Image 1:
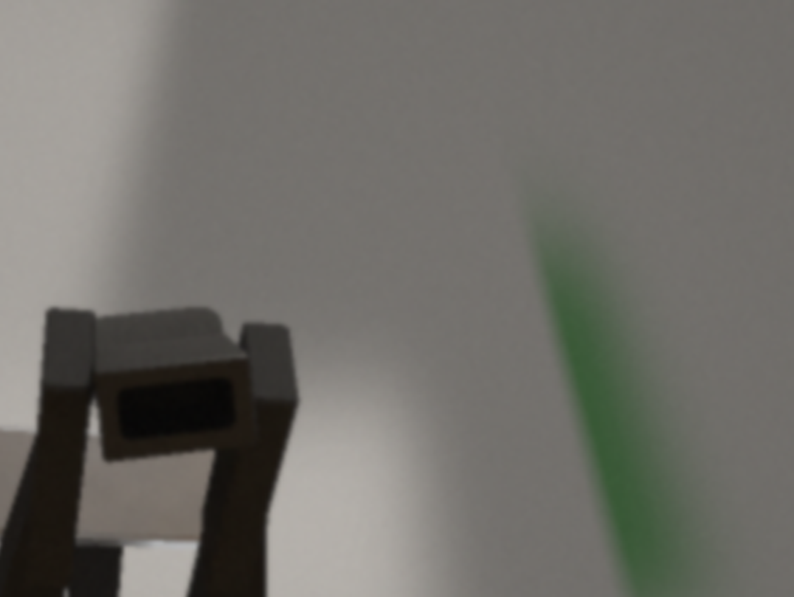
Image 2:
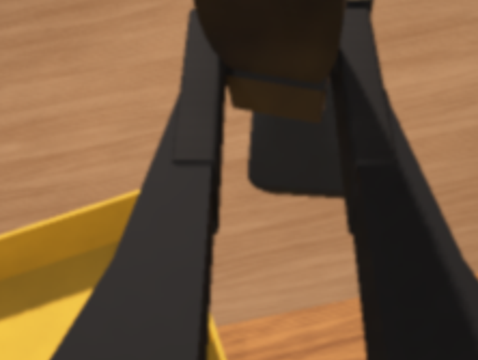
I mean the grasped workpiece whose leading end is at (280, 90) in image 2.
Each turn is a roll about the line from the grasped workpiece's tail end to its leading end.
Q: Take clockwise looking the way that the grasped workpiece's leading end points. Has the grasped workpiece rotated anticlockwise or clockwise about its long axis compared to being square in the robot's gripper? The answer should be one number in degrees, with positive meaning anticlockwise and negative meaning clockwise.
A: -11
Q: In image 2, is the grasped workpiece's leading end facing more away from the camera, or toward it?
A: Away
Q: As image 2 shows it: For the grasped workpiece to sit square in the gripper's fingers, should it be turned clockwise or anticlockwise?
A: Anticlockwise
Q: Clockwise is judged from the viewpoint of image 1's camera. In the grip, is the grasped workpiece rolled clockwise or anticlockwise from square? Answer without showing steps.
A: Anticlockwise
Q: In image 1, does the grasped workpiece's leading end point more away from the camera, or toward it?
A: Toward
